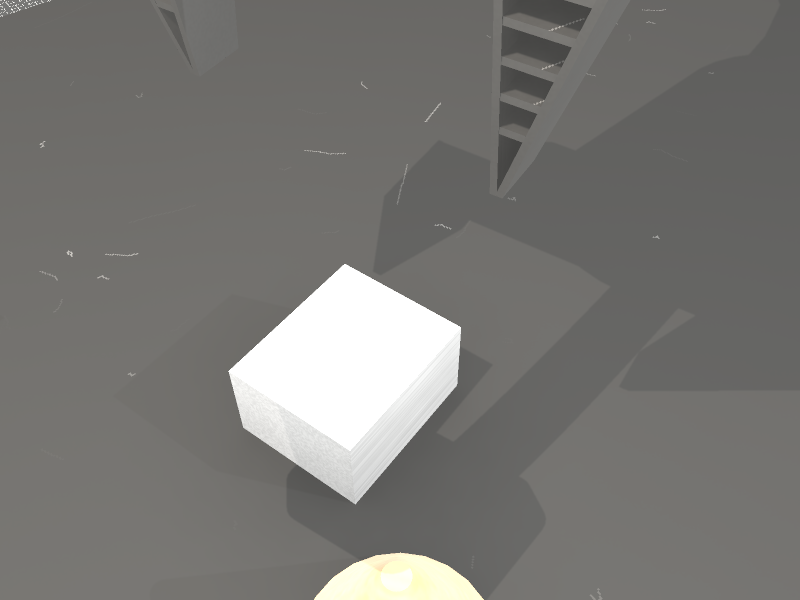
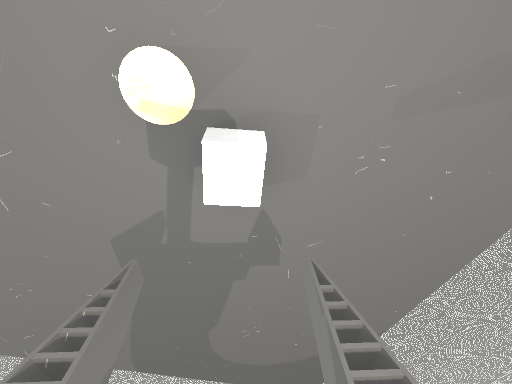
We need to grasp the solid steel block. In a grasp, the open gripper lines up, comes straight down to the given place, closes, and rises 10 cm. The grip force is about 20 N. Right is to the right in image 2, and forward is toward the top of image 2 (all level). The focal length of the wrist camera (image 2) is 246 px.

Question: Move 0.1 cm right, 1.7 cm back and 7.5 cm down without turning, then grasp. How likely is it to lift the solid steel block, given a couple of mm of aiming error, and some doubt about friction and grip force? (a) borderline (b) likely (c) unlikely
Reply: a

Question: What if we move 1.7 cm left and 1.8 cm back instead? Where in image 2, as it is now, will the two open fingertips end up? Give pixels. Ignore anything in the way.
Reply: (113, 296) and (266, 293)

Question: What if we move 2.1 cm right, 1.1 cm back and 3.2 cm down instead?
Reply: (202, 238) and (326, 236)

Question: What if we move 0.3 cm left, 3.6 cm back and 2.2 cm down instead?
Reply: (163, 281) and (285, 279)
